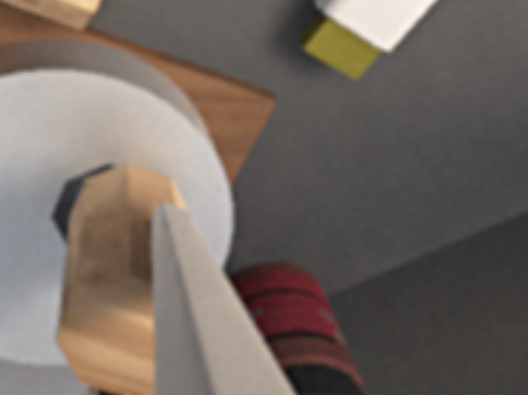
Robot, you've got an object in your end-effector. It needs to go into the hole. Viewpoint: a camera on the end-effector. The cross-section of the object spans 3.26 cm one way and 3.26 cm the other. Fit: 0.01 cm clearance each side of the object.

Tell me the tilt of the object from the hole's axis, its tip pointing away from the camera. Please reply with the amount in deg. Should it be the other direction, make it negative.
3

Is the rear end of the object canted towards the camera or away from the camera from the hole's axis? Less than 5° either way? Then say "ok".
ok

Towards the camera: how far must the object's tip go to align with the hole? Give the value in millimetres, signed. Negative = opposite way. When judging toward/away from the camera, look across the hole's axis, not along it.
0

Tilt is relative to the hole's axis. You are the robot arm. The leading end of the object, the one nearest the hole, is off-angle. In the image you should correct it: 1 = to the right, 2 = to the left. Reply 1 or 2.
2
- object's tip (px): (129, 214)
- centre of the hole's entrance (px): (109, 214)
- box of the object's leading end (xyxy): [72, 164, 185, 261]
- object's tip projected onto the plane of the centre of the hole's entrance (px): (128, 211)
